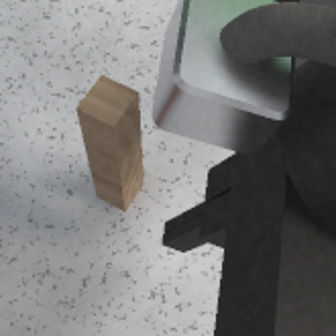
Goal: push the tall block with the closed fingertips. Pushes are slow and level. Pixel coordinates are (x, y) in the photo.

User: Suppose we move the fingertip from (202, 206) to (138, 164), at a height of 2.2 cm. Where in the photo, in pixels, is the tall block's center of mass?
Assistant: (114, 151)

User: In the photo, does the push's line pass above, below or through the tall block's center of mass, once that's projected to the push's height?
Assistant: Above it

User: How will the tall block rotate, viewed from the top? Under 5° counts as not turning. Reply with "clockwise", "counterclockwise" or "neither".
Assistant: counterclockwise
